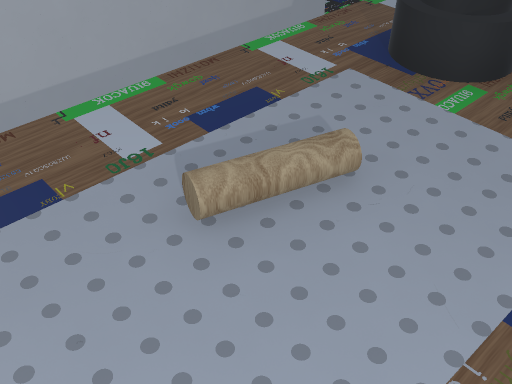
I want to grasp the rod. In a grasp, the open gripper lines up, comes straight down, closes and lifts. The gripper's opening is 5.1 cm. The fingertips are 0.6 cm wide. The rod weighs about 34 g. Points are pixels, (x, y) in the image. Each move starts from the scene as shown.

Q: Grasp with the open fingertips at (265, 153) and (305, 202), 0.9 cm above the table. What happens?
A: It's held firmly, and lifts cleanly.

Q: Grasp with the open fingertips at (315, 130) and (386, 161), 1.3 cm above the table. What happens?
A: A finger catches its edge, and pushes it aside.

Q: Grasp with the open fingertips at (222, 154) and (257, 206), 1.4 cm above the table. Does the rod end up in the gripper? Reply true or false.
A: true

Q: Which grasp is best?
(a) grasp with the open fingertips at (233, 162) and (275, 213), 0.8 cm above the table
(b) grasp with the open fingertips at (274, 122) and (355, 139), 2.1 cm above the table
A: (a)

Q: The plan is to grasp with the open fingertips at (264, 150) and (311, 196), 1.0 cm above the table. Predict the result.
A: It's held firmly, and lifts cleanly.

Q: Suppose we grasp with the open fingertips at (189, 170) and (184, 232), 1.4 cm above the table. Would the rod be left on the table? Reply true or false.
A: true
